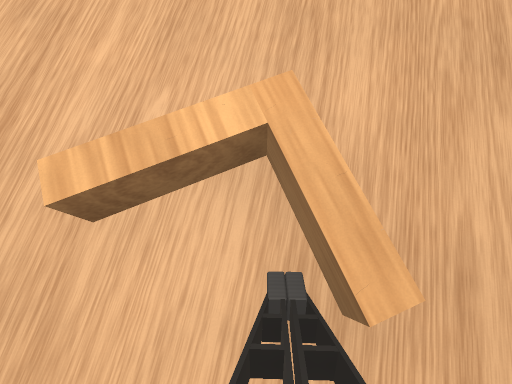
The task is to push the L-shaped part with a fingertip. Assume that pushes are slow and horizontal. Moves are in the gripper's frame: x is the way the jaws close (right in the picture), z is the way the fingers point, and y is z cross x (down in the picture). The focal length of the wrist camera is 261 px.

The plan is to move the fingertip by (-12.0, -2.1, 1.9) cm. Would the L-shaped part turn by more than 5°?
No.

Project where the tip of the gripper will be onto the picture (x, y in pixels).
(38, 215)
